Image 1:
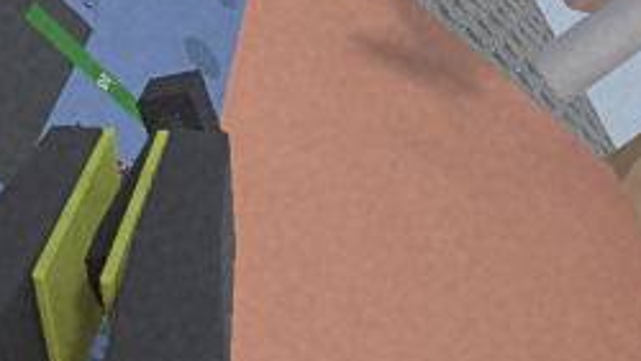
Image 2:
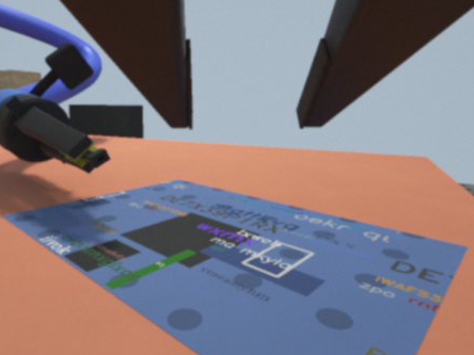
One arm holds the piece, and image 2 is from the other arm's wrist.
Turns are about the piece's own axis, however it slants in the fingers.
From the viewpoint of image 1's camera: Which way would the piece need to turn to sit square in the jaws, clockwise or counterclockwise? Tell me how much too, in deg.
clockwise, 14.9 degrees
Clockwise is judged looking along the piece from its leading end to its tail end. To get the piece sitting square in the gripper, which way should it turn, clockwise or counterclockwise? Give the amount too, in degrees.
counterclockwise, 14.9 degrees
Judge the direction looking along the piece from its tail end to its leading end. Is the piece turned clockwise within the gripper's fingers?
no
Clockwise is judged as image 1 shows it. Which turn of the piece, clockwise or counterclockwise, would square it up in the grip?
clockwise
